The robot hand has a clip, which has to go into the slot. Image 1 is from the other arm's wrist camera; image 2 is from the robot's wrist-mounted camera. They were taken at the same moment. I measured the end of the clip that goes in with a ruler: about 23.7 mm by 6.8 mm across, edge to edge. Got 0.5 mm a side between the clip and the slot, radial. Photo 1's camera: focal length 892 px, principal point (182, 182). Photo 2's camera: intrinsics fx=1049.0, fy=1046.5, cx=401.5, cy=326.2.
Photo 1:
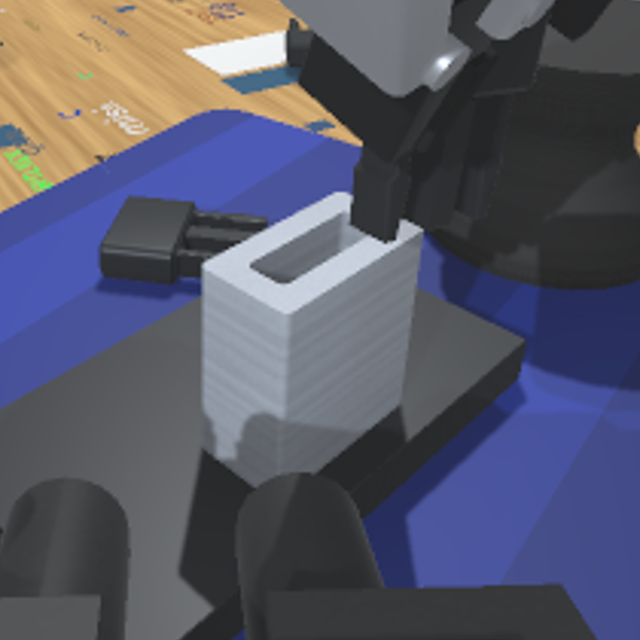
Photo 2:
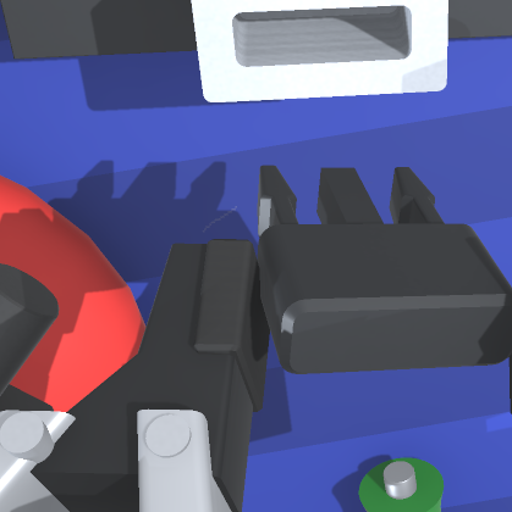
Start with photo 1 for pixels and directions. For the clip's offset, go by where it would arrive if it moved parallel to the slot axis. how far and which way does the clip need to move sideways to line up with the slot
15 mm left

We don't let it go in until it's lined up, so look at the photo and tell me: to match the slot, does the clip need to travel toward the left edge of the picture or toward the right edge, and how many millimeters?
Toward the left edge, 15 mm

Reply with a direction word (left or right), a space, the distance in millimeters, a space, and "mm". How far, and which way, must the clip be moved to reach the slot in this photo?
left 15 mm

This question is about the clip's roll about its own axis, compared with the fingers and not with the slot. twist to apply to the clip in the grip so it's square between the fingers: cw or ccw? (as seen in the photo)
ccw

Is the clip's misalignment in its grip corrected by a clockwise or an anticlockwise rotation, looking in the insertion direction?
Anticlockwise

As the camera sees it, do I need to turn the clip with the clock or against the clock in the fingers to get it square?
against

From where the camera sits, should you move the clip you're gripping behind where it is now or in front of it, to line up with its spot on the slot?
Behind

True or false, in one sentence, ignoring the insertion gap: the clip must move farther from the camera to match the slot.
True, it must move farther from the camera.

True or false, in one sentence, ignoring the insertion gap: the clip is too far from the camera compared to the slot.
False, it is not too far from the camera.

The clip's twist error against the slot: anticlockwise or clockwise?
The twist error is clockwise.

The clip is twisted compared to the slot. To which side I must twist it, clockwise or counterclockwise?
Counterclockwise

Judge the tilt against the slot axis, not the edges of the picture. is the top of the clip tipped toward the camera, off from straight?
no

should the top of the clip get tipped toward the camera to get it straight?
yes

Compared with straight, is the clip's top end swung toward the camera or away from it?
The top end is swung away from the camera.

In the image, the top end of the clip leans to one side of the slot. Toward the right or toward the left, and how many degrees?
Toward the right, 4°

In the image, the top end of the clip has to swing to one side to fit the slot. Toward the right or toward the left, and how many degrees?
Toward the left, 4°
